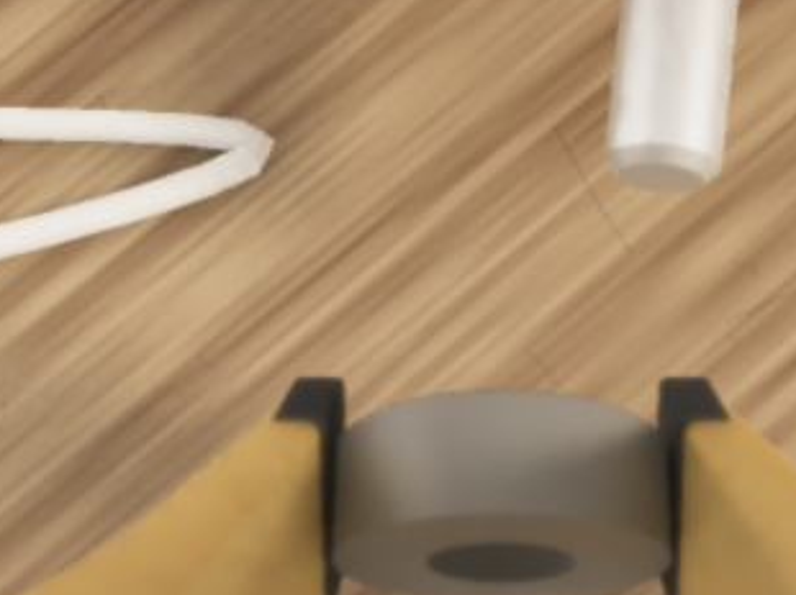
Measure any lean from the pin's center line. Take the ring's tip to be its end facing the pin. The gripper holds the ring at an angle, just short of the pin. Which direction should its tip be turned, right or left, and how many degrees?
Right, 7 degrees
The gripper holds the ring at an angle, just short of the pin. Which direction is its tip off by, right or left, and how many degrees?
Left, 7 degrees
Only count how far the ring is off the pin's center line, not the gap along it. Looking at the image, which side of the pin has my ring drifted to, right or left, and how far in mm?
Left, 12.2 mm
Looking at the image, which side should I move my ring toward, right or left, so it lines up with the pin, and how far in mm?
Right, 12.2 mm
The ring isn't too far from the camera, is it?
No, it isn't.
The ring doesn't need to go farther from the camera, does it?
Yes, it does.
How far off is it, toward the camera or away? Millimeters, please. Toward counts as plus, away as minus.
+11.8 mm
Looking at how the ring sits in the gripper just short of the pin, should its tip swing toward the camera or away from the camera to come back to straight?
Its tip should swing 12° toward the camera.
